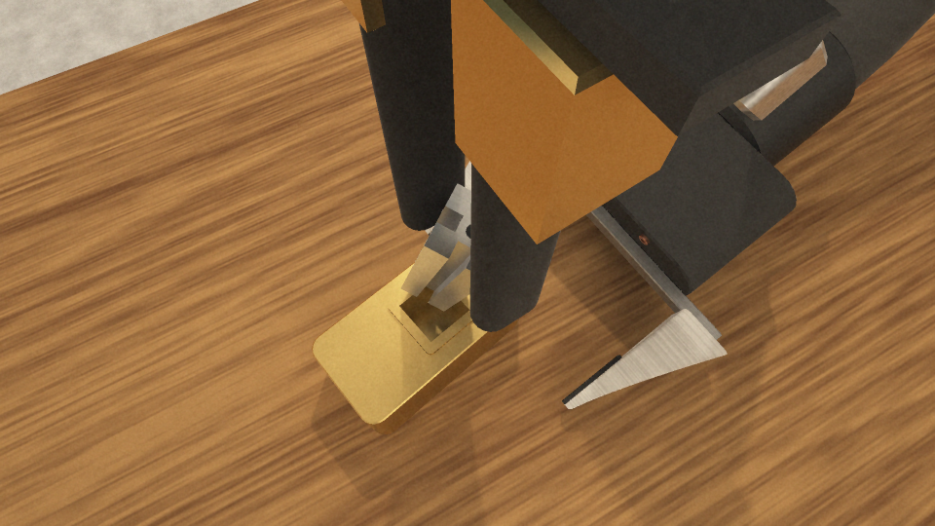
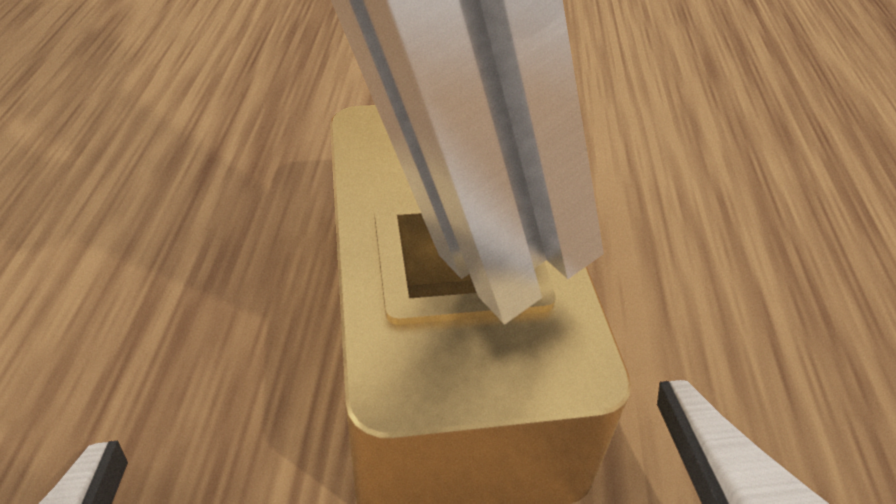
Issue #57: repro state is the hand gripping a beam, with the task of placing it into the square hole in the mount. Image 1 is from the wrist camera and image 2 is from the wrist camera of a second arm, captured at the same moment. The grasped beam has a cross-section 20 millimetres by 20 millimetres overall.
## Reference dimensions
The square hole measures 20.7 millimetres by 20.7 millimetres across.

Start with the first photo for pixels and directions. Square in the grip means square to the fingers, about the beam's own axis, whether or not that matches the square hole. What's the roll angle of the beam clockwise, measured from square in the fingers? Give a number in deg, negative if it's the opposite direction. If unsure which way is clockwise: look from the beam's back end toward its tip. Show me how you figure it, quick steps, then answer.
Across its tip, its midline runs from (411, 267) to (454, 290)
Square in the fingers, that would run from (421, 257) to (445, 299)
So it's rolled about 32° anticlockwise
Final answer: -32

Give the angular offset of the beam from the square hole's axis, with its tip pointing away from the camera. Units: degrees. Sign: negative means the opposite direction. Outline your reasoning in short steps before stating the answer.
Tip at (433, 278)
50 mm back along its center line: (454, 254)
If it were straight, that would be at (423, 218)
The difference has a component of 36.4 px nearer to the camera
At about 2.72 px/mm, that's 36.4 / 2.72 = 13.4 mm
Its back end leans asin(13.4 / 50) = 16° that way, so its tip points further from the camera
Final answer: 16

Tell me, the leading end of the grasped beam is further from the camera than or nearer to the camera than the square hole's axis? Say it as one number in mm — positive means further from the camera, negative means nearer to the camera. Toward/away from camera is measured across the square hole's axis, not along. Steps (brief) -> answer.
The first photo: tip at (433, 278), square hole at (434, 307)
The second photo: tip at (518, 254), square hole at (460, 250)
Let g be the gap along the axis, d the offset away from the first photo's camera, and s the offset to the right in the first photo
s ≈ 1.7 mm
In the first photo it looks 11.9 mm out along the axis: 0.35 g + 0.94 d - 0.01 s = 11.9
In the second photo it looks 0.0 mm out along the axis: 0.7 g - 0.22 d - 0.68 s = 0.0
Solving: g = 5.0 mm, d = 10.8 mm
Final answer: 10.8

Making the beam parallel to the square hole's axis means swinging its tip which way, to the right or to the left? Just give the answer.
Right

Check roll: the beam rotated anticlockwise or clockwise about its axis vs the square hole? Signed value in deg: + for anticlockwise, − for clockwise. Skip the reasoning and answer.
24
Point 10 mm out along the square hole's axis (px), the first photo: (432, 299)
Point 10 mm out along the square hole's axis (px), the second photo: (463, 208)
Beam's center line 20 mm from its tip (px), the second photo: (492, 167)
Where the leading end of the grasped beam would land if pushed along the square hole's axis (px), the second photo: (514, 275)
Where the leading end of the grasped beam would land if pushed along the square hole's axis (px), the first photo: (434, 283)

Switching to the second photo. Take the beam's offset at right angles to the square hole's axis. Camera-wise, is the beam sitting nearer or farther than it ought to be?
nearer

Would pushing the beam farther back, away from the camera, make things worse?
No

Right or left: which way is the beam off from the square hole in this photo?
It's off to the right.

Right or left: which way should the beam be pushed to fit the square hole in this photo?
It should be pushed to the left.
